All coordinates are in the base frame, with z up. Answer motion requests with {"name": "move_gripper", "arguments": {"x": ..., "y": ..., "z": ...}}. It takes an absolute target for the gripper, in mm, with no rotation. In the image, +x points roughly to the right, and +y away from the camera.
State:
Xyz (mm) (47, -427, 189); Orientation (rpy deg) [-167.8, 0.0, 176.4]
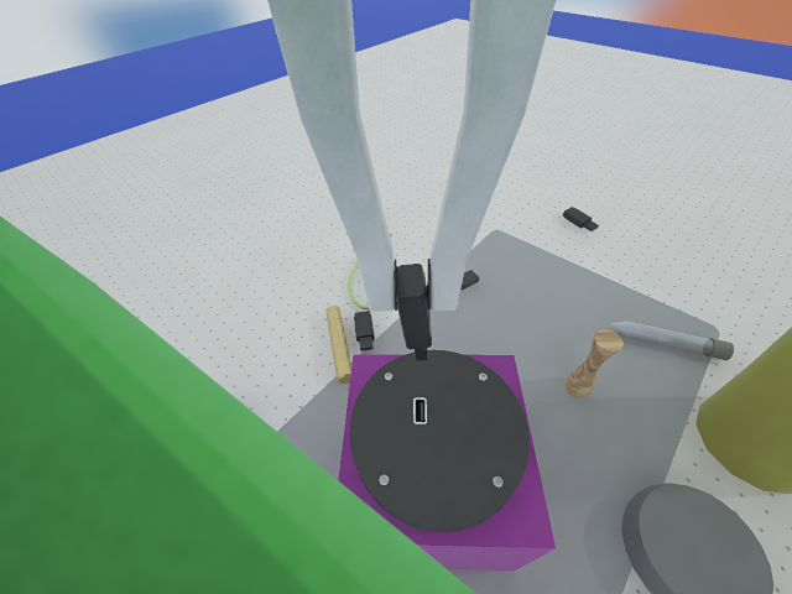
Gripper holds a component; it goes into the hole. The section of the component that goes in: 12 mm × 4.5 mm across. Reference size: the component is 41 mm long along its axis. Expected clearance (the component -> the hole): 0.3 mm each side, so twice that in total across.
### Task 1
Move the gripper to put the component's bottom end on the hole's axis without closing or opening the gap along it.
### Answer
{"name": "move_gripper", "arguments": {"x": 47, "y": -429, "z": 189}}
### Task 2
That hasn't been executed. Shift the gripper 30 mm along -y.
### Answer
{"name": "move_gripper", "arguments": {"x": 47, "y": -457, "z": 189}}
